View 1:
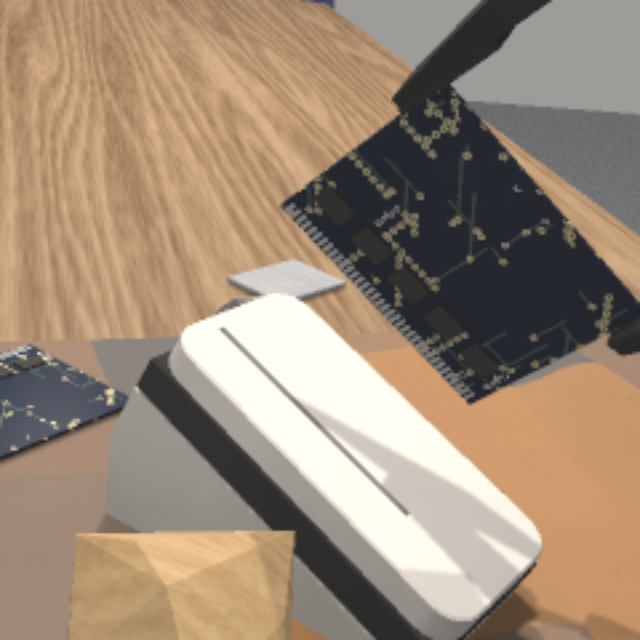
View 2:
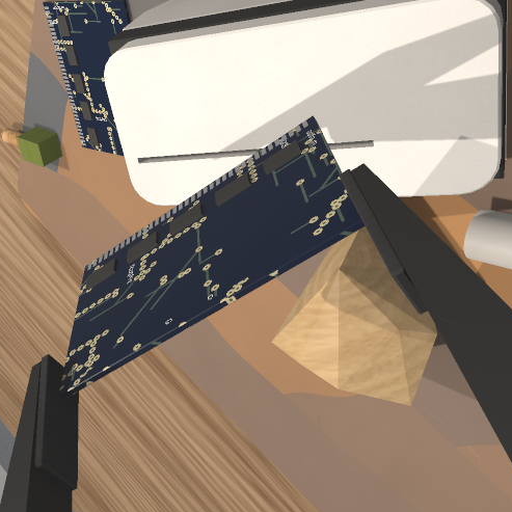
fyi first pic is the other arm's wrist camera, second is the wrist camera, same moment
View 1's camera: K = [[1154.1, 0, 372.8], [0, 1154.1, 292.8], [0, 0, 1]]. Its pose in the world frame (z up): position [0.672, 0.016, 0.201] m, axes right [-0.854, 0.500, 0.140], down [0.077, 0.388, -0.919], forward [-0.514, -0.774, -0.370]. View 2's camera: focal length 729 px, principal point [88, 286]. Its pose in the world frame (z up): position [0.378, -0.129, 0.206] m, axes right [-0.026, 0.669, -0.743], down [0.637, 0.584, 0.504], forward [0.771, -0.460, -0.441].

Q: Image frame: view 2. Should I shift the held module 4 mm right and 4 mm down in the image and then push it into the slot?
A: No. Tilt the held module's back end 20° left and 6° down in the image, pivoting on its leading end. Twist it 24° clockwise, as seen from its back end. Then make that move, and guide it straight in.
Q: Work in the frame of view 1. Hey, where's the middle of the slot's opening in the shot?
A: [311, 418]
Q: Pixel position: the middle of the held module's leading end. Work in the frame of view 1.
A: [378, 307]
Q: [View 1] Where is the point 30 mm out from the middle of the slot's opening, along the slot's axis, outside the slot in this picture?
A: [361, 342]
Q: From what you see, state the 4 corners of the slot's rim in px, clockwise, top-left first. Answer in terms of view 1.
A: [222, 331], [226, 329], [406, 510], [402, 513]
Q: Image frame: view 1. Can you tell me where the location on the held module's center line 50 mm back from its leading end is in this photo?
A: [522, 217]
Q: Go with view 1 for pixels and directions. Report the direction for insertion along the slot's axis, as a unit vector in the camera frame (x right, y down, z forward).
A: [-0.46, 0.72, 0.53]
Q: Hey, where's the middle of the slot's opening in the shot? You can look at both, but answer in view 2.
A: [245, 152]
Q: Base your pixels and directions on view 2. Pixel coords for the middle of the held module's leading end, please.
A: [192, 198]
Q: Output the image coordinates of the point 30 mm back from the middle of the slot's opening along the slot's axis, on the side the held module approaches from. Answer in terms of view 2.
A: [215, 198]
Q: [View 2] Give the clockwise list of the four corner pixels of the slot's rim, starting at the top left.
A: [140, 157], [368, 140], [369, 146], [141, 163]
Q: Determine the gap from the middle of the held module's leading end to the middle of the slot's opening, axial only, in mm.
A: 39 mm
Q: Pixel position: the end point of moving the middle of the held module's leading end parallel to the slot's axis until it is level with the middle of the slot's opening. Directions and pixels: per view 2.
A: [233, 139]
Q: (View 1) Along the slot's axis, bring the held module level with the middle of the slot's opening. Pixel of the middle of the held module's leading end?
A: [314, 405]
